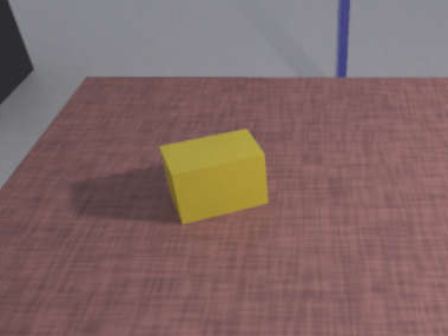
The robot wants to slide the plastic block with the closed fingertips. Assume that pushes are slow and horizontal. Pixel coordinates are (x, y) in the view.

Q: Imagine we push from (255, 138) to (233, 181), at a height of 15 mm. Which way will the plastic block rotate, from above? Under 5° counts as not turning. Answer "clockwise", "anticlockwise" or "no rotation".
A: clockwise
